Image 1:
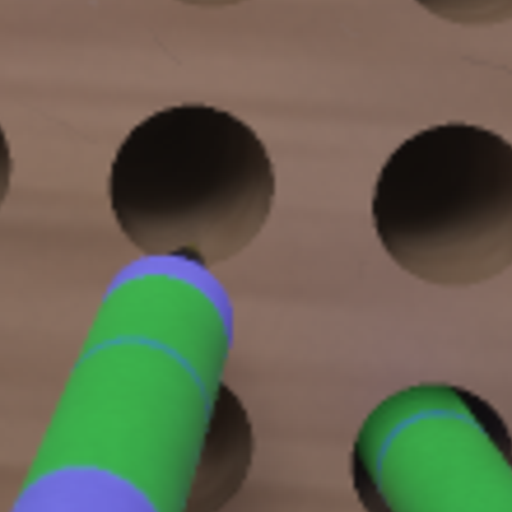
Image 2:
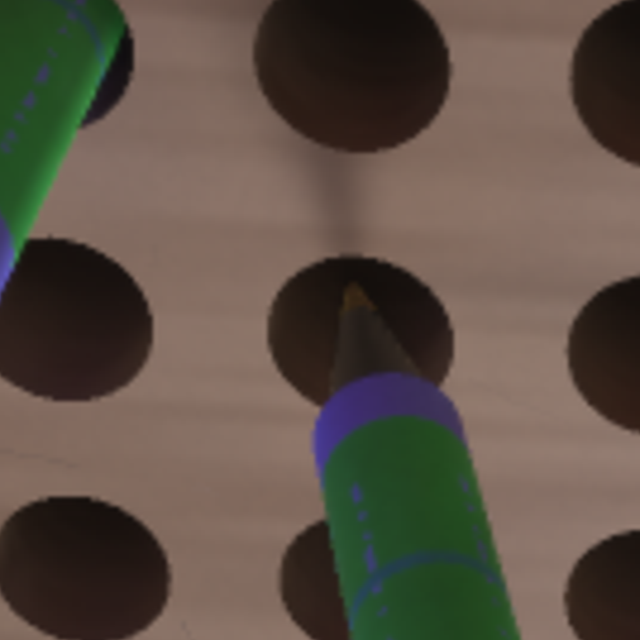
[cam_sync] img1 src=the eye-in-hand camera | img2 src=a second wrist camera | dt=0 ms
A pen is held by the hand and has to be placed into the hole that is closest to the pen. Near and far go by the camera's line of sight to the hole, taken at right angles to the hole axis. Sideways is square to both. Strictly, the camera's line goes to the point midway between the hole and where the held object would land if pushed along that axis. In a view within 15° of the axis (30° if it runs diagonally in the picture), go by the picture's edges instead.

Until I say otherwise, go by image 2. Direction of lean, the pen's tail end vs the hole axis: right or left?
right

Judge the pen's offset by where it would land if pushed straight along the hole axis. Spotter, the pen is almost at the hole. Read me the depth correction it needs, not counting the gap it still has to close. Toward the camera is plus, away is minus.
-3.6 mm
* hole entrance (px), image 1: (191, 186)
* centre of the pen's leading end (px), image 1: (192, 249)
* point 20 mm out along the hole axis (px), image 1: (247, 277)
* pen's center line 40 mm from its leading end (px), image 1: (121, 450)
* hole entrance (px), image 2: (360, 338)
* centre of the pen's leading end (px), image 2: (352, 289)
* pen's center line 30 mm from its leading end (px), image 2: (423, 585)
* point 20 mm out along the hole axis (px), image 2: (306, 530)
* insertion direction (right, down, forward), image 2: [0.00, -0.56, 0.83]
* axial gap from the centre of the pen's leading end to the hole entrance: 1.2 mm
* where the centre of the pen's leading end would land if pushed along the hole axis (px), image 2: (355, 280)
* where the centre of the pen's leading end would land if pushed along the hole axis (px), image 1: (189, 244)

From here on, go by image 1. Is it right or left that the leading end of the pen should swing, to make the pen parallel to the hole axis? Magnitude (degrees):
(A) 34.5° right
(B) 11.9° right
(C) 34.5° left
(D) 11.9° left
D

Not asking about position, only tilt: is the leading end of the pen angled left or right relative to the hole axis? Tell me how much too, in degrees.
right, 11.9°
